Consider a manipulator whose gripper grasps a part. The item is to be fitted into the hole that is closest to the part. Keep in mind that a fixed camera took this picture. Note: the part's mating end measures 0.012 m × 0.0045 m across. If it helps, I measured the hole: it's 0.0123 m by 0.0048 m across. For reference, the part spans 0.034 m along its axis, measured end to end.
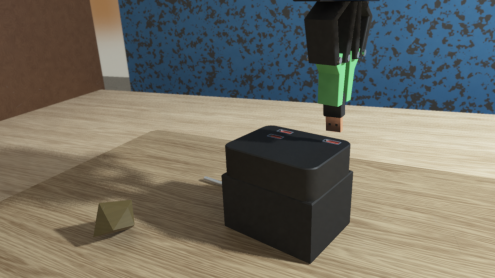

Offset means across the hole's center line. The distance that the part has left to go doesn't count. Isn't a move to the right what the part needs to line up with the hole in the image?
No
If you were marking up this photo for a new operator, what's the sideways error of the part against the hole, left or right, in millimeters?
Right, 2 mm
